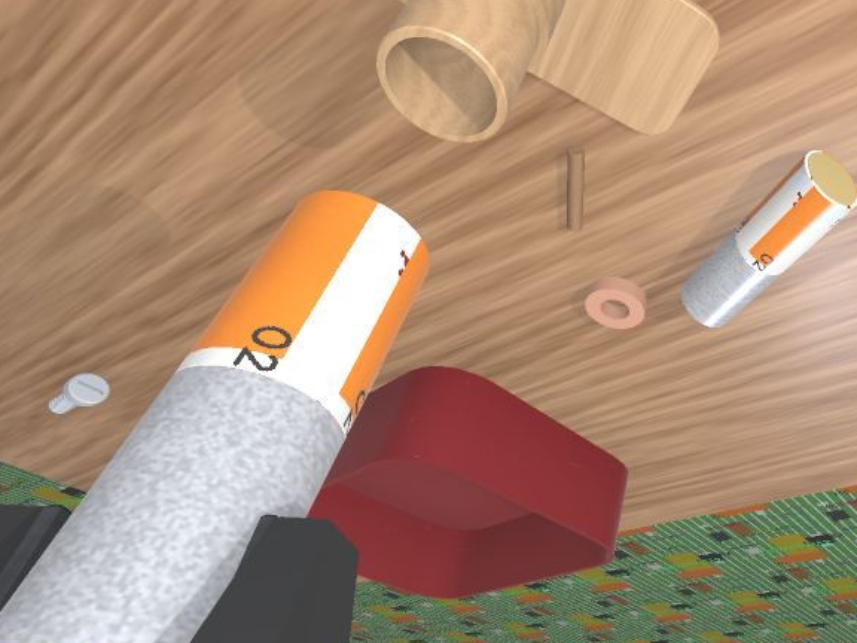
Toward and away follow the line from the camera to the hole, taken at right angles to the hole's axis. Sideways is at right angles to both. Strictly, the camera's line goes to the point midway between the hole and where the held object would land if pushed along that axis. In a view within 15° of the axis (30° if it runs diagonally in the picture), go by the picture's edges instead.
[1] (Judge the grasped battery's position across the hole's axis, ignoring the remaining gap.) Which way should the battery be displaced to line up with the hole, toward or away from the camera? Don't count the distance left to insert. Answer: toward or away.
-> away

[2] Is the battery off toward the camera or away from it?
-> toward

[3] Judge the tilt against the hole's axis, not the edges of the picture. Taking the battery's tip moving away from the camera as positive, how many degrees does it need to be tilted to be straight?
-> -2.6°

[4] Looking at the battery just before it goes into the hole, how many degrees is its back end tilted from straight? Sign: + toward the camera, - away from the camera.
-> +2.6°

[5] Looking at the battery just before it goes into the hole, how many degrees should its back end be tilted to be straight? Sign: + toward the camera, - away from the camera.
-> -2.6°

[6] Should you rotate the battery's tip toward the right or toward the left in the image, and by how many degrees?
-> Toward the left, 1.9°

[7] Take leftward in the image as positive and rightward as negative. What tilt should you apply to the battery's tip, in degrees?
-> 1.9°

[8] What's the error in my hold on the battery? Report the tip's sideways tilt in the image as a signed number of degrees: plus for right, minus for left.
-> 1.9°
